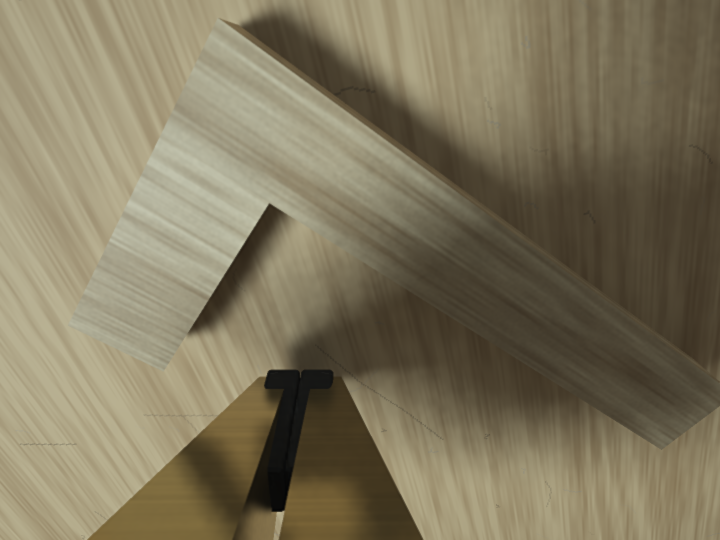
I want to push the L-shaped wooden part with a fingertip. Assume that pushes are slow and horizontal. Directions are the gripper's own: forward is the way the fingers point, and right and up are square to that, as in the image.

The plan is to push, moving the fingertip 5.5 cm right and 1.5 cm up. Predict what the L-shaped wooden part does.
It slides, and turns counterclockwise by about 15° (seen from above).
